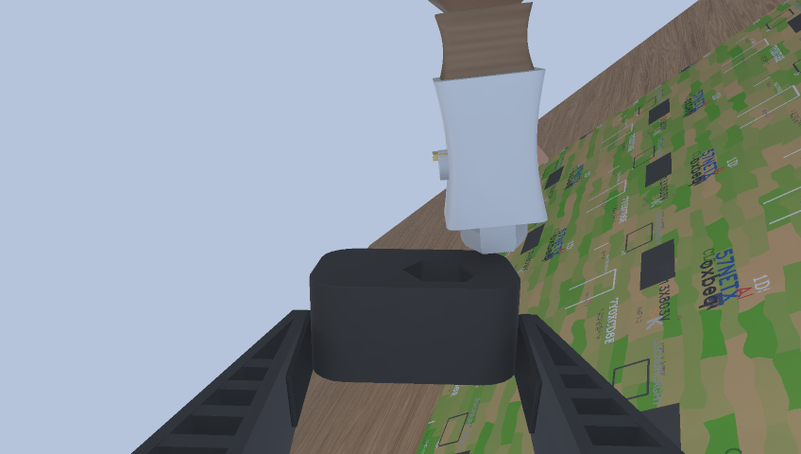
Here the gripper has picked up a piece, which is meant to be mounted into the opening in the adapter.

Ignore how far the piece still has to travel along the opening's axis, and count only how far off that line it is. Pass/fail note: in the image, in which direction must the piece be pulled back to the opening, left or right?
Left
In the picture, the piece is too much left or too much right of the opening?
Too much right
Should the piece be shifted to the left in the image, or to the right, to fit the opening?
It should be shifted to the left.
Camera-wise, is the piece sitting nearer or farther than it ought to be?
farther
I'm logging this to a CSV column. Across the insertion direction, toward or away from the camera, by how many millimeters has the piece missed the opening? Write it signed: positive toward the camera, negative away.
-11.9
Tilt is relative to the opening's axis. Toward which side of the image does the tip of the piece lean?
Right
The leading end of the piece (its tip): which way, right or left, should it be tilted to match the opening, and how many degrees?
Left, 6°
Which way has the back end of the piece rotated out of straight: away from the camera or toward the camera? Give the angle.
Toward the camera, 8°
